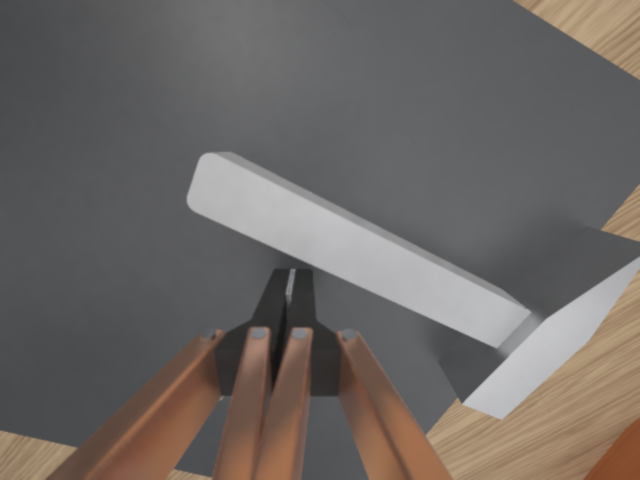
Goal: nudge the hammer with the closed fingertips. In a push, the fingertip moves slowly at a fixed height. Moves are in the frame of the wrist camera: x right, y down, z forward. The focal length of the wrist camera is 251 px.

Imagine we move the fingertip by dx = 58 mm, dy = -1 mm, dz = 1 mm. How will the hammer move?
It slides, and turns clockwise by about 15° (seen from above).
